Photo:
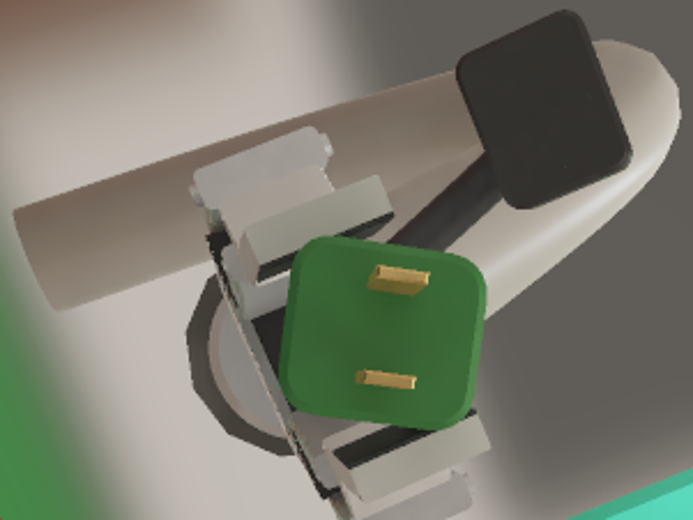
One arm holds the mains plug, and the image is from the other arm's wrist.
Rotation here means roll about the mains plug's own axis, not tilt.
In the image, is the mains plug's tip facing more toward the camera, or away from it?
Toward
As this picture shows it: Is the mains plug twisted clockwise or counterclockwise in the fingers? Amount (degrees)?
30.8° clockwise
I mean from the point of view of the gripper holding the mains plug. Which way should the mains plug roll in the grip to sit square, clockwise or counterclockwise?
Clockwise
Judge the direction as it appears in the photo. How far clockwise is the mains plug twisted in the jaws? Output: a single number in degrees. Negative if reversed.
30.8
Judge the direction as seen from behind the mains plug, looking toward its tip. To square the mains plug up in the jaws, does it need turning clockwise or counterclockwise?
Clockwise
